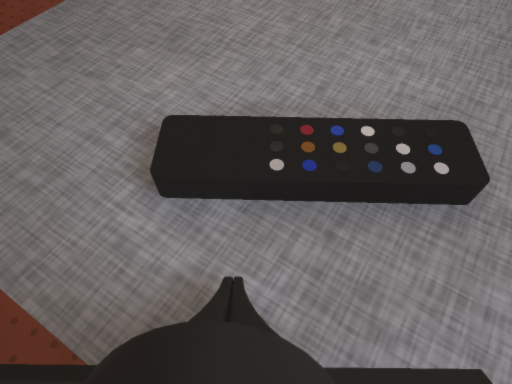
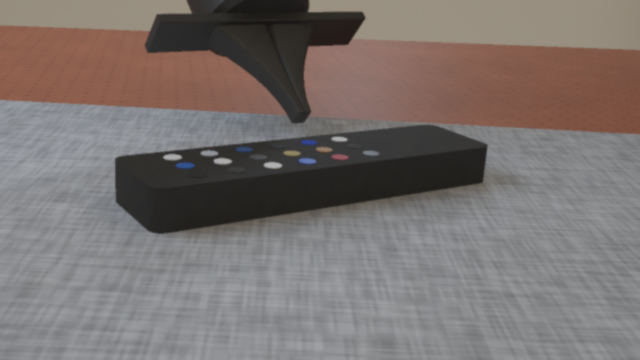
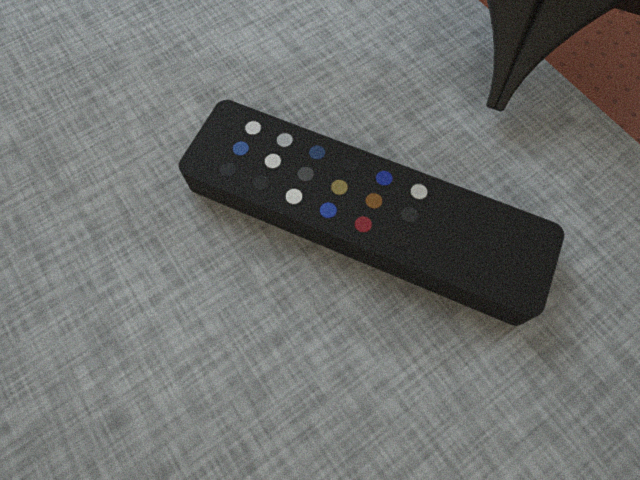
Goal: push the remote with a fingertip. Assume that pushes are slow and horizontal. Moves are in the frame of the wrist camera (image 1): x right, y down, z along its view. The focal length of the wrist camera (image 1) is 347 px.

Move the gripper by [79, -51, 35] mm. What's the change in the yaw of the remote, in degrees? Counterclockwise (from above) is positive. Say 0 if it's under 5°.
11
